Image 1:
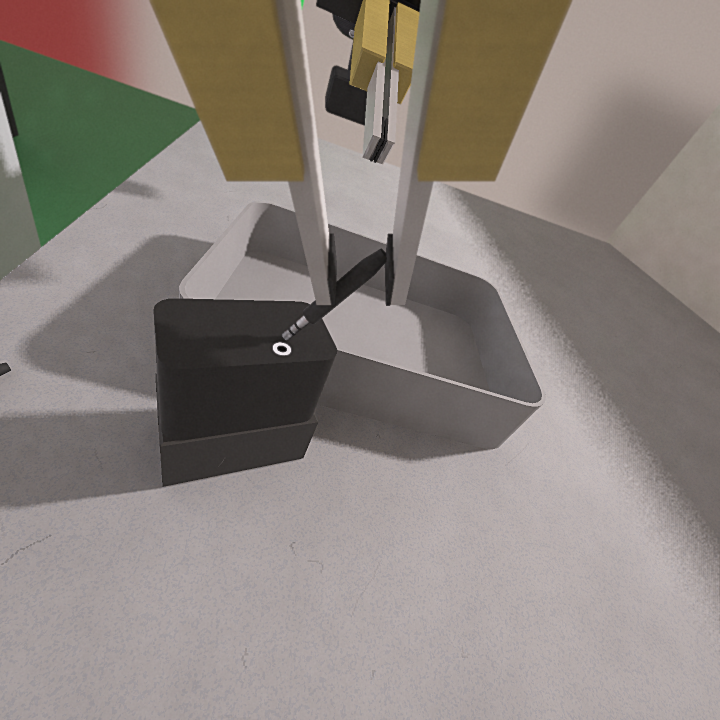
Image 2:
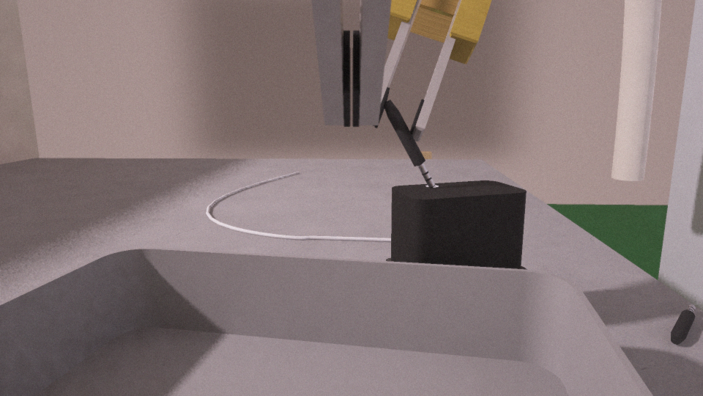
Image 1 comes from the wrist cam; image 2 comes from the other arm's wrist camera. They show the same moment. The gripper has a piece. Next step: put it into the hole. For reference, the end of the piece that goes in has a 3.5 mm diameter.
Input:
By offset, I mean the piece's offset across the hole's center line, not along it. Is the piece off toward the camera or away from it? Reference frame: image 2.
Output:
toward
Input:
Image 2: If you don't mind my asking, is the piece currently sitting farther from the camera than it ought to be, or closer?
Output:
closer
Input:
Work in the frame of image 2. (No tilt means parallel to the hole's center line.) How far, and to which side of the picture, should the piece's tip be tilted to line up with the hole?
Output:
29° to the left
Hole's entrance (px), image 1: (281, 348)
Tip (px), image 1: (284, 337)
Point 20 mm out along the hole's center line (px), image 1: (292, 306)
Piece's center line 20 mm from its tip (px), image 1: (320, 307)
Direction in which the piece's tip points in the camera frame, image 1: [-0.74, 0.52, 0.43]
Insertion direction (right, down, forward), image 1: [-0.32, 0.70, 0.63]
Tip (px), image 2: (432, 186)
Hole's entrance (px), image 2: (432, 186)
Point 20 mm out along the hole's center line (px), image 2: (433, 148)
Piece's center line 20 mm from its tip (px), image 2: (414, 153)
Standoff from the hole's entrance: 0.7 mm
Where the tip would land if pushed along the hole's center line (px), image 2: (432, 188)
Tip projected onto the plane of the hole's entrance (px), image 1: (284, 339)
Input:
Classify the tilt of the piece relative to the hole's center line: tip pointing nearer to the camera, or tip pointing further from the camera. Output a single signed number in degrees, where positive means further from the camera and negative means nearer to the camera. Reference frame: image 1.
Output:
-2
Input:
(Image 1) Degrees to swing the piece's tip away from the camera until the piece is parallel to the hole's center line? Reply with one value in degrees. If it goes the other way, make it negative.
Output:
2
